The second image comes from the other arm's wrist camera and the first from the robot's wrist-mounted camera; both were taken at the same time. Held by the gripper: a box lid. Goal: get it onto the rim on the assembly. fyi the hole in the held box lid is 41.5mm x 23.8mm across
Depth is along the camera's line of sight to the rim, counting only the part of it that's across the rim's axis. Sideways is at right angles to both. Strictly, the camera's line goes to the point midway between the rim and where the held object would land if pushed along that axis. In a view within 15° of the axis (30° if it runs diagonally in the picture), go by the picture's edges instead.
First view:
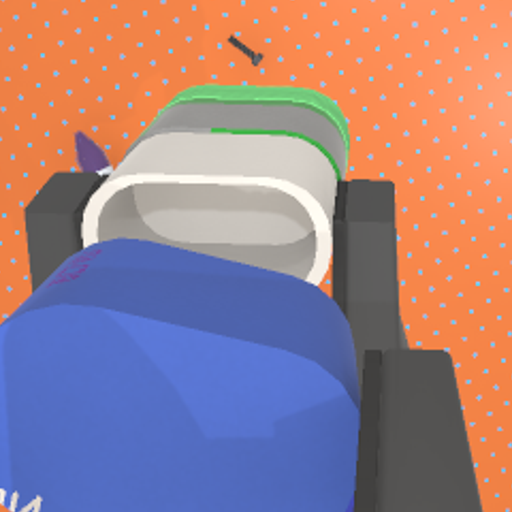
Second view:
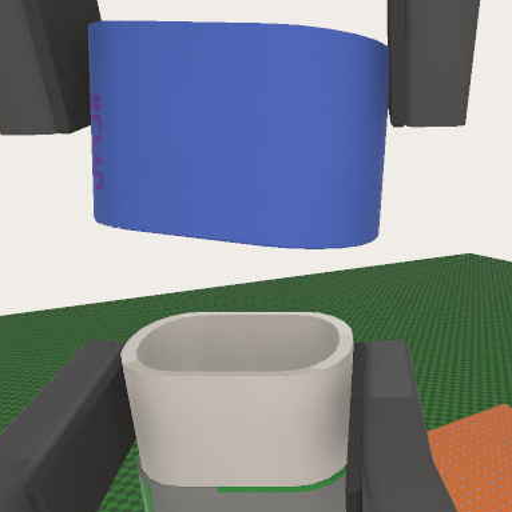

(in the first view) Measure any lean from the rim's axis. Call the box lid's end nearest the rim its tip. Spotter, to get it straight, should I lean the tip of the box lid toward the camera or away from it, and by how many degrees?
Toward the camera, 10°

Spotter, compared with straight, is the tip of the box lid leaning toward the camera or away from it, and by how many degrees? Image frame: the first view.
Away from the camera, 10°

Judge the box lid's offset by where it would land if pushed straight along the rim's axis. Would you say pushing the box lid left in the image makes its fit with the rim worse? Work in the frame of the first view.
No

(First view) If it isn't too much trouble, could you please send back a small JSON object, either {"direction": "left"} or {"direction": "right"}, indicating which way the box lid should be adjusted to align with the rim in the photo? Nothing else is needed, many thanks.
{"direction": "left"}

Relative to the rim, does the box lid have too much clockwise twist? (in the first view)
Yes.

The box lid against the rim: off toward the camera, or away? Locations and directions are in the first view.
away

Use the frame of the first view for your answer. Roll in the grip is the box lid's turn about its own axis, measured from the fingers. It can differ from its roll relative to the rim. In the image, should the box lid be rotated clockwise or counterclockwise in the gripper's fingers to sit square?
counterclockwise

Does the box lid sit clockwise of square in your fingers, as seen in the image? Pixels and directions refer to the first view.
Yes

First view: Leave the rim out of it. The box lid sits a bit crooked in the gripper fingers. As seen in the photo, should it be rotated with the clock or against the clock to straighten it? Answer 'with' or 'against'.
against
